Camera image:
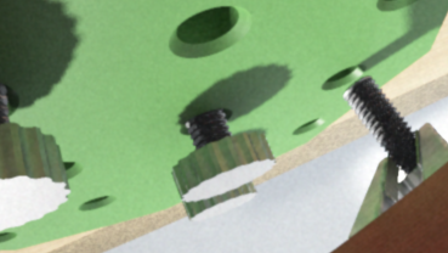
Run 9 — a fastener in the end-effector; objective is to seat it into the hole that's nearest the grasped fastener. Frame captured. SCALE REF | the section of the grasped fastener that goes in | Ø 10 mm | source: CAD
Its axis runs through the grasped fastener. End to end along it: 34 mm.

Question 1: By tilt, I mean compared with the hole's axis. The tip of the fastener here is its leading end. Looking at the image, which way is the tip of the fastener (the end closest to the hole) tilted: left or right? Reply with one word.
left

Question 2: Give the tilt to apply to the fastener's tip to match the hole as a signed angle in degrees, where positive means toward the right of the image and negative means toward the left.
+10°

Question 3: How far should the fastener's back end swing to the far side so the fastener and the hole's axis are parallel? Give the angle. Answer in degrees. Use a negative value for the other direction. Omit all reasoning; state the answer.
4
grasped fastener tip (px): (357, 86)
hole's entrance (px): (344, 77)
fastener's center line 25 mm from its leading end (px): (414, 160)
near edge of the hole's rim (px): (341, 72)
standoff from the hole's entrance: 3.6 mm
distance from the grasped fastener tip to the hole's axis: 2.3 mm
